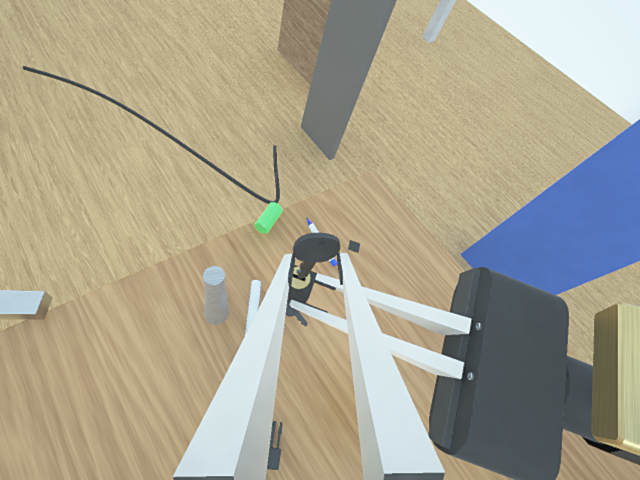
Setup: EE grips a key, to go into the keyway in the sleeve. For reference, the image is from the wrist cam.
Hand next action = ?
Swing the key's tail end 11° left and 16° toward the bottom of the picture, pivoting on its tip. Twist it 21° clockwise, as seen from its tail end. Then slide it straight in.
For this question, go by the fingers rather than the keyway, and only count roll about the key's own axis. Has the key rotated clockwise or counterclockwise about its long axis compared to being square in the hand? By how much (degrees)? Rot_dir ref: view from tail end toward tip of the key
Counterclockwise, 5°
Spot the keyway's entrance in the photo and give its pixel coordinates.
(299, 277)
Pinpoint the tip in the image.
(299, 277)
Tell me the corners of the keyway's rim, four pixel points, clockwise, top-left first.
(293, 273), (306, 278), (304, 281), (292, 277)
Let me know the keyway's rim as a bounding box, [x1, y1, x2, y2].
[292, 273, 306, 281]
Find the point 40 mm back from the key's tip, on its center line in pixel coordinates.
(320, 241)
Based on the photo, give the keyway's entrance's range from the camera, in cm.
19.8 cm
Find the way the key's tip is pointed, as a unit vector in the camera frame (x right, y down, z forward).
[-0.33, 0.56, 0.76]
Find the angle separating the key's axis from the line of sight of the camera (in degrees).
33°
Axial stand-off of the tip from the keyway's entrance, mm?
Can't tell exactly when looking along the axis: probably 0 to 17 mm. A side view would settle it.
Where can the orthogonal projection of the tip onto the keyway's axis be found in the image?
(299, 277)
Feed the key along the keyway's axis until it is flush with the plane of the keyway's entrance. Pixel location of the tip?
(299, 277)
